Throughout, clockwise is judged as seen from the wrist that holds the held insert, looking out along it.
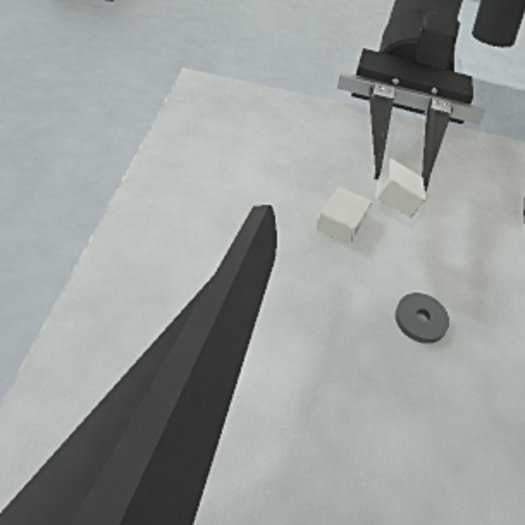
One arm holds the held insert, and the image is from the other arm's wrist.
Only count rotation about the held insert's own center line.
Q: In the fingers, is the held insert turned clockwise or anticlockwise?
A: Anticlockwise
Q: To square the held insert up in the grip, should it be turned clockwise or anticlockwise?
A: Clockwise
